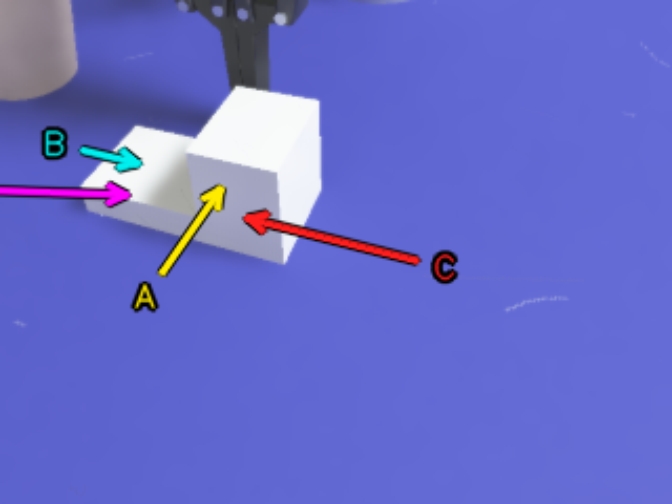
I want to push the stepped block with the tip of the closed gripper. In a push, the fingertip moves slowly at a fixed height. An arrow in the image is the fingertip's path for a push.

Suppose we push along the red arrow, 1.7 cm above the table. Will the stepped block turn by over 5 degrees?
Yes.
